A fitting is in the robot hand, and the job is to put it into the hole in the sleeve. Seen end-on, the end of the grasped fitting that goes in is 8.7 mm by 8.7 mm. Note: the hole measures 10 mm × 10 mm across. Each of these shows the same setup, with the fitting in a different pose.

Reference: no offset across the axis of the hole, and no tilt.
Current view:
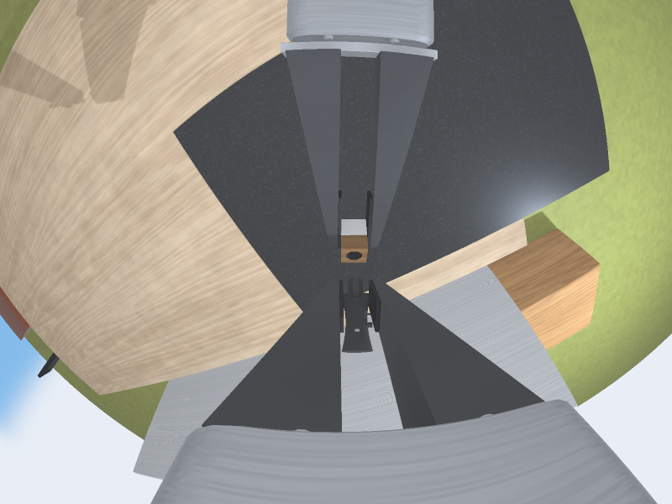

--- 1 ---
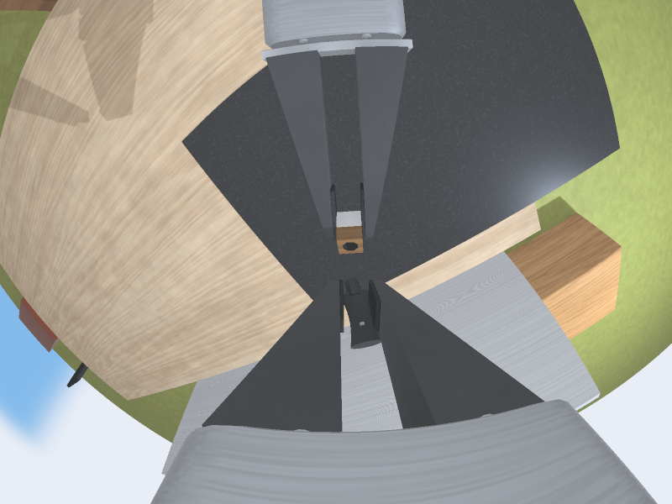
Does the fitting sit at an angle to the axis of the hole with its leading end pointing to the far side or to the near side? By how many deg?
far side, 14°
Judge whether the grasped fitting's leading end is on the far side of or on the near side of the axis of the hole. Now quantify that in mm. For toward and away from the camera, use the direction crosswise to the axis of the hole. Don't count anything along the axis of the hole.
far side, 0.4 mm
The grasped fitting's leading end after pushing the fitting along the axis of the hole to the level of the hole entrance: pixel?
(350, 246)
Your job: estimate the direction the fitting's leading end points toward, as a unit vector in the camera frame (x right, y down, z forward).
[-0.15, -0.67, 0.73]

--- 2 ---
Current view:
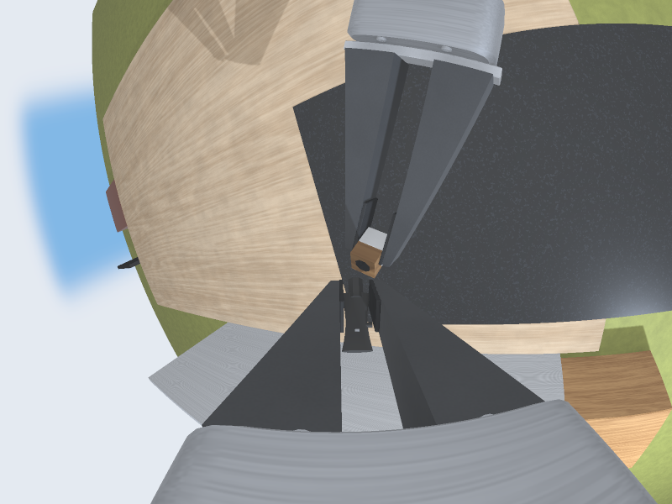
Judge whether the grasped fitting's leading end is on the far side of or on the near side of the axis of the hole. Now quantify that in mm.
far side, 3.4 mm
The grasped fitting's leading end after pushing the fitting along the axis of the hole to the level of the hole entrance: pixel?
(362, 269)
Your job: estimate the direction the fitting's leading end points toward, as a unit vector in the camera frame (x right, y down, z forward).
[0.00, -0.84, 0.55]

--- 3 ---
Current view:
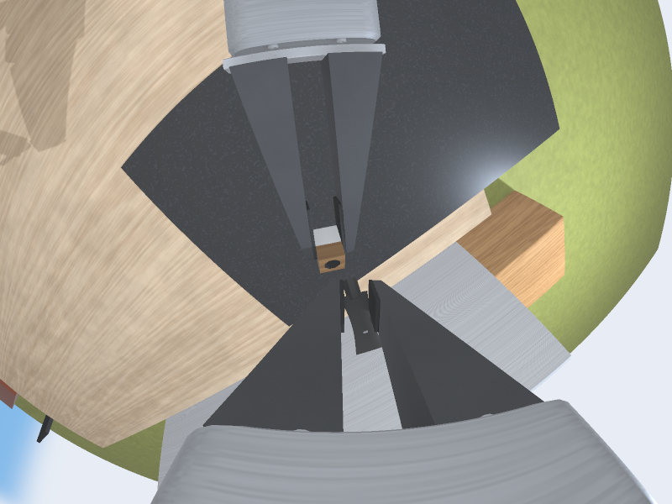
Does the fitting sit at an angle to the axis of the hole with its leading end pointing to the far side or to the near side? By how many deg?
near side, 12°
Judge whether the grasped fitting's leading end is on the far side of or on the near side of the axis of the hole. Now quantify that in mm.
near side, 1.8 mm
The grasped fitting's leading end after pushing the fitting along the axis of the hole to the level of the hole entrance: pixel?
(343, 259)
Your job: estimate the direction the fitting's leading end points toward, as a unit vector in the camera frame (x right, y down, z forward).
[-0.27, -0.90, 0.33]

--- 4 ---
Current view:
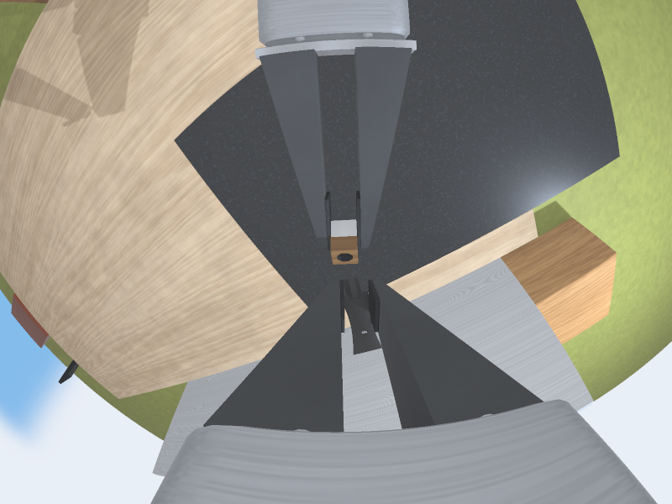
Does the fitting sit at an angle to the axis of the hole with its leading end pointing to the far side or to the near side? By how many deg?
near side, 11°
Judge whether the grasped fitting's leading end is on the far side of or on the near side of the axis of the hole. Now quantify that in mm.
near side, 0.2 mm
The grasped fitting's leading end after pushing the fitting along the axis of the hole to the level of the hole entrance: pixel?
(349, 257)
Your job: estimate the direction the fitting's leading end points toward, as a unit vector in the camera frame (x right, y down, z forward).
[-0.22, -0.91, 0.36]
